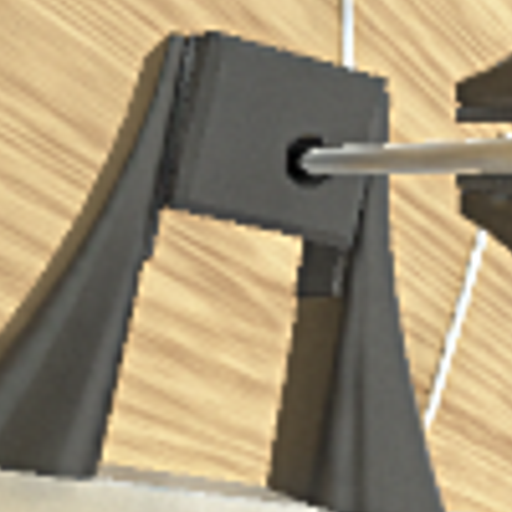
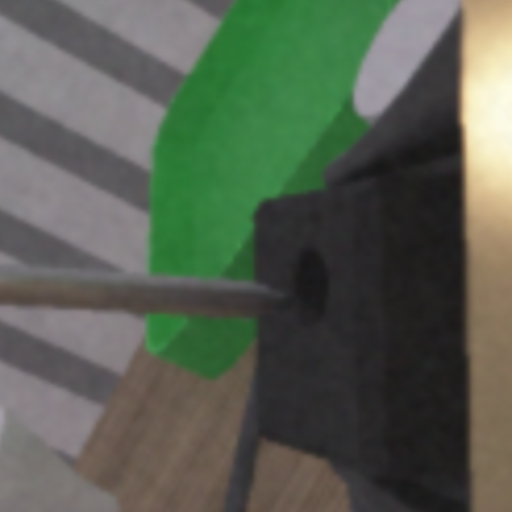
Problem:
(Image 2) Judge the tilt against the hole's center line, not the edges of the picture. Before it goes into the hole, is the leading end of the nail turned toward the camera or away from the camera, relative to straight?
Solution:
toward

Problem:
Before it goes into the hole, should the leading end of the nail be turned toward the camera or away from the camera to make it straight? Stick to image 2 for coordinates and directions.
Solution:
away

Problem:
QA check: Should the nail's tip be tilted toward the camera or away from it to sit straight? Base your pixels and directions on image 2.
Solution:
The tip should be tilted 3.0° away from the camera.

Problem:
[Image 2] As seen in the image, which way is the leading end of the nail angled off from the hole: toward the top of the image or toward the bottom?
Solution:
bottom

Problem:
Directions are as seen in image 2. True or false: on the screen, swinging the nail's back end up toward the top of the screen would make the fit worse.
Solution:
True

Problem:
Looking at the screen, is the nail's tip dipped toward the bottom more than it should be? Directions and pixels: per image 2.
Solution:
Yes

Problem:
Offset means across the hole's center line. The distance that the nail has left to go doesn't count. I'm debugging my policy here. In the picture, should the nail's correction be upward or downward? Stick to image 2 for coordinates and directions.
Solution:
Upward

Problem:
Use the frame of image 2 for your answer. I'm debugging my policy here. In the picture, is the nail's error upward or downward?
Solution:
Downward
